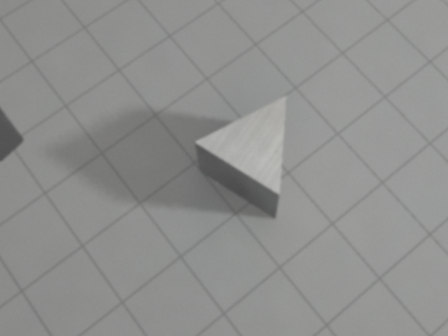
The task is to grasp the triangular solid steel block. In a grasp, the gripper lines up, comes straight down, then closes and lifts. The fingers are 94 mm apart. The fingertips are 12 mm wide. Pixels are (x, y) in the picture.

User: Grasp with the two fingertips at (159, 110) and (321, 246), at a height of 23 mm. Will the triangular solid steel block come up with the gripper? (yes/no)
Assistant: yes
